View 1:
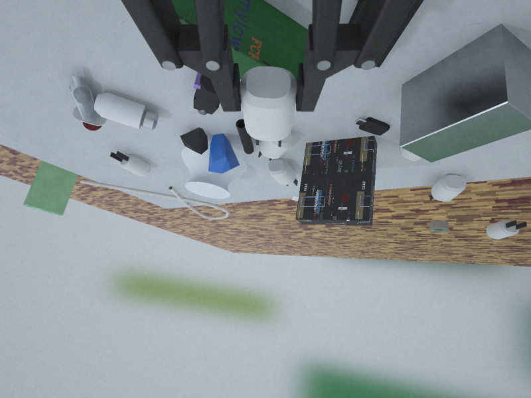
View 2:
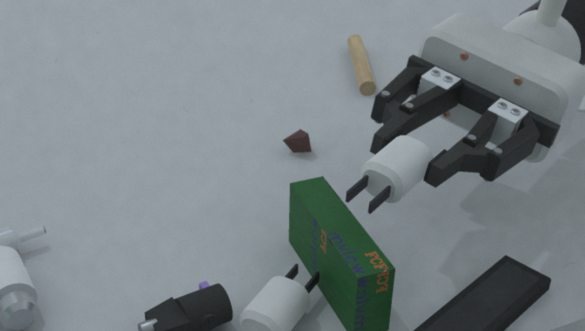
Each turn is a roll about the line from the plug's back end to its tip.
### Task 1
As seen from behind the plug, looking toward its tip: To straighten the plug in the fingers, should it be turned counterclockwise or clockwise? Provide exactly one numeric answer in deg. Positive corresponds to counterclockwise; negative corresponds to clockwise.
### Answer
5
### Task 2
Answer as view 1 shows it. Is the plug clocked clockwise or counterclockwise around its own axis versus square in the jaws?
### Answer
Clockwise
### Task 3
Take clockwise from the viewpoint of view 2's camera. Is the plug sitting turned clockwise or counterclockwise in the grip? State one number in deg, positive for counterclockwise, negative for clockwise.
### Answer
5
